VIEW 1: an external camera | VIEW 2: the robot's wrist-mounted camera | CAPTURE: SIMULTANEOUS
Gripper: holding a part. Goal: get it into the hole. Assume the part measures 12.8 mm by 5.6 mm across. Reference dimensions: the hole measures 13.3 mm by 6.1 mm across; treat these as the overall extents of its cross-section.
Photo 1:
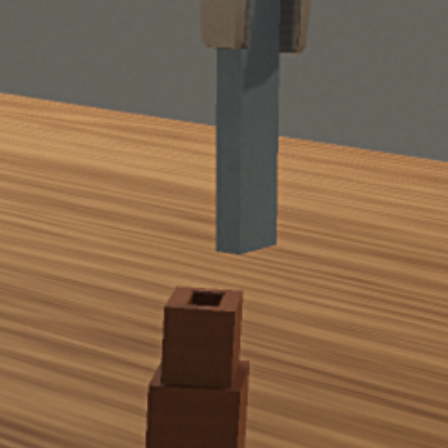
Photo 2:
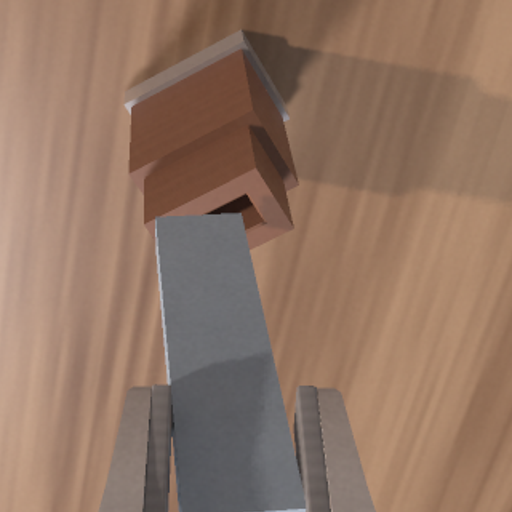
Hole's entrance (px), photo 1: [205, 298]
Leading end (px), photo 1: [246, 247]
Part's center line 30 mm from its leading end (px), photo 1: [248, 92]
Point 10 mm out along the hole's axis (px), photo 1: [207, 247]
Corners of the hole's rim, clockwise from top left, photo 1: [192, 290], [223, 293], [217, 306], [185, 304]
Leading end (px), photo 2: [198, 230]
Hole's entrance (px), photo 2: [219, 226]
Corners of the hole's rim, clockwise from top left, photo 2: [174, 231], [246, 194], [264, 222], [192, 257]
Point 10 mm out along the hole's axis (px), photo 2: [222, 263]
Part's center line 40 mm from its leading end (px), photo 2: [229, 430]
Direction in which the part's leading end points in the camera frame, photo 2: [-0.10, -0.49, 0.87]
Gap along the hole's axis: 10 mm
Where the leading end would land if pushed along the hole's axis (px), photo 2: [195, 193]
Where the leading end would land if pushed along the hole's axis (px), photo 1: [243, 300]
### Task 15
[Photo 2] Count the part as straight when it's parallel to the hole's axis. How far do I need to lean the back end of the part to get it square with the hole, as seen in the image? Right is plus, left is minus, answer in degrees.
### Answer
-2.8°
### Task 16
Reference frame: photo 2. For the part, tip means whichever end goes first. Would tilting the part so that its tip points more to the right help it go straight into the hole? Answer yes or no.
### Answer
yes
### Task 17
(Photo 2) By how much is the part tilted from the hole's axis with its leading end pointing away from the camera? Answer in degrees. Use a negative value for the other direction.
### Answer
-1.5
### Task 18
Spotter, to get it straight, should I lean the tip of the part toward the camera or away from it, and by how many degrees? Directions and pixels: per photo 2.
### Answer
Away from the camera, 1.5°
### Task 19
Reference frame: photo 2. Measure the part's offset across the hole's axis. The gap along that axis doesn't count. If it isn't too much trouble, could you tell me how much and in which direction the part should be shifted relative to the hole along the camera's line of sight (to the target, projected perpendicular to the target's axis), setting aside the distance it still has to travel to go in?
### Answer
7 mm away from the camera
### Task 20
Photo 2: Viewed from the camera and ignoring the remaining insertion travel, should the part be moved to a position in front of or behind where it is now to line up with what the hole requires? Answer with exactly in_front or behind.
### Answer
behind
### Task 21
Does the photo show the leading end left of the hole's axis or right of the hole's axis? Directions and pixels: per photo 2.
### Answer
Left
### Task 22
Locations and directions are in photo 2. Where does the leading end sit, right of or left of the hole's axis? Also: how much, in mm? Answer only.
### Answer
Left, 3 mm
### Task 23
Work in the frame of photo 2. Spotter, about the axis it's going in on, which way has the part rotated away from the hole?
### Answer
Clockwise
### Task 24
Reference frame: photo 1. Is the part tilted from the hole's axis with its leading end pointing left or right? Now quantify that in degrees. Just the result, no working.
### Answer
Right, 2.7°
